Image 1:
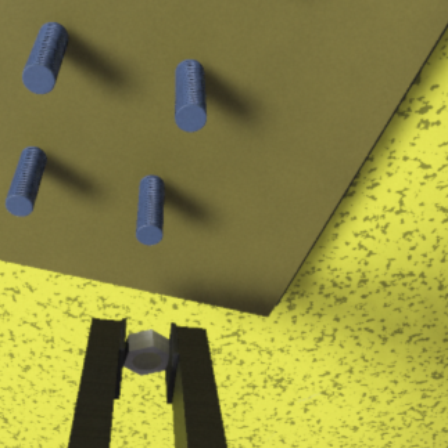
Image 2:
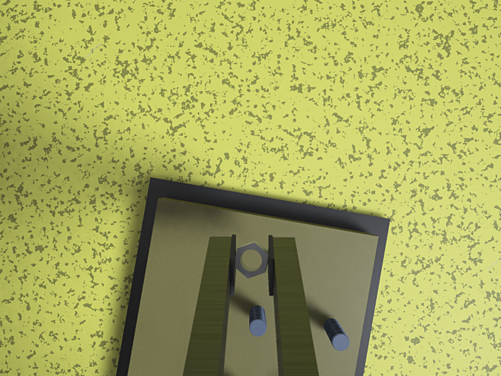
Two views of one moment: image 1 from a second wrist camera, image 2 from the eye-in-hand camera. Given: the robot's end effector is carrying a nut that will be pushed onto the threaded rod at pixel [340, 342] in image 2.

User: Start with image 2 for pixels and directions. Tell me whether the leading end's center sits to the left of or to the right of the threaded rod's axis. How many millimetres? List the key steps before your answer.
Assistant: Leading end at (252, 257), threaded rod at (340, 342)
Gap along the axis ≈ 9.4 mm
Pushed straight on, it lands at (252, 253)
Its miss has a component of 88.1 px to the left
Scale that way ≈ 3.02 px/mm
Offset = 88.1 / 3.02 = 29.2 mm
Final answer: 29.2 mm left
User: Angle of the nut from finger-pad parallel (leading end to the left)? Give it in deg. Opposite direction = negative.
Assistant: -6
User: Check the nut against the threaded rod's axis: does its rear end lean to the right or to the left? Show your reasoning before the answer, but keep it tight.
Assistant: Leading end at (252, 257)
10 mm back along its center line: (249, 263)
If it were straight, that would be at (252, 263)
The difference has a component of 3.7 px to the left
At about 3.45 px/mm, that's 3.7 / 3.45 = 1.1 mm
Its rear end leans asin(1.1 / 10) = 6° that way, so its leading end points to the right
Final answer: left
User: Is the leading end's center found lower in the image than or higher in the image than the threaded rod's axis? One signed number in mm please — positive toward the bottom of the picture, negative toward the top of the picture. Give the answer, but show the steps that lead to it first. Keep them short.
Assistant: Leading end at (252, 257), threaded rod at (340, 342)
Gap along the axis ≈ 9.4 mm
Pushed straight on, it lands at (252, 253)
Its miss has a component of 88.7 px toward the top of the picture
Scale that way ≈ 3.02 px/mm
Offset = 88.7 / 3.02 = 29.4 mm
Final answer: -29.4
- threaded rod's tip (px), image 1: (18, 206)
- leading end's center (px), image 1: (145, 343)
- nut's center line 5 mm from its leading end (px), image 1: (147, 361)
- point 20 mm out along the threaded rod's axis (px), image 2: (354, 365)
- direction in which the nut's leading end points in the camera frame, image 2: [0.11, 0.00, 0.99]
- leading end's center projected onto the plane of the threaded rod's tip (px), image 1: (147, 313)
